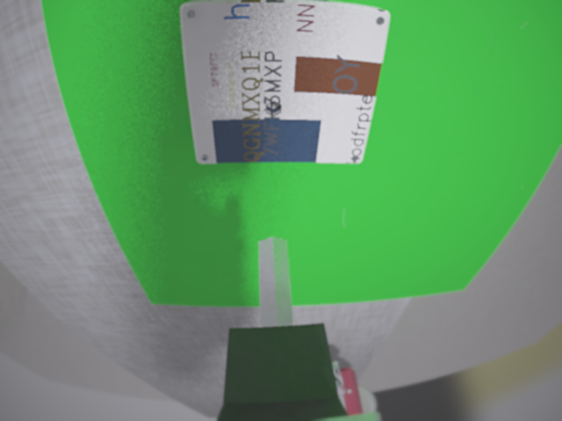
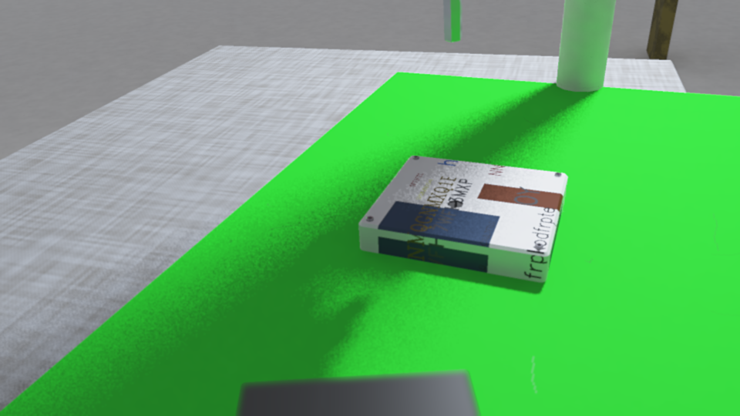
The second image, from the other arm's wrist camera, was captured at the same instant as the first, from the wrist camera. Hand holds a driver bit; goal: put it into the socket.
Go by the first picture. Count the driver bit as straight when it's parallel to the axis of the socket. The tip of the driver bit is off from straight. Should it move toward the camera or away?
away

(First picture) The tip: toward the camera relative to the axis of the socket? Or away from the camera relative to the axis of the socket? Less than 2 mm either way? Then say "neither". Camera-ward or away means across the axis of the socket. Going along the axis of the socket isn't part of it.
neither
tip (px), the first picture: (273,243)
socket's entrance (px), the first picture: (273,108)
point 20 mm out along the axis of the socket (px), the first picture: (275,126)
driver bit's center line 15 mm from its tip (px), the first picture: (275,293)
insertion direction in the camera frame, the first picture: [-0.05, -0.69, 0.72]
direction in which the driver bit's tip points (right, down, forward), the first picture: [-0.05, -0.81, 0.59]
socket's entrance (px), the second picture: (455,204)
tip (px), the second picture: (453,39)
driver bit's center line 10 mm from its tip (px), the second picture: (452,18)
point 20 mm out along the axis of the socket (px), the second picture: (456,171)
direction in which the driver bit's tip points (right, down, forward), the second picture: [0.11, 0.77, 0.63]
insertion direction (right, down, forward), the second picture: [0.05, 0.87, 0.49]
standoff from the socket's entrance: 90.2 mm
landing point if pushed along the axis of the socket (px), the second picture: (449,203)
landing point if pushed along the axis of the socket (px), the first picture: (267,108)
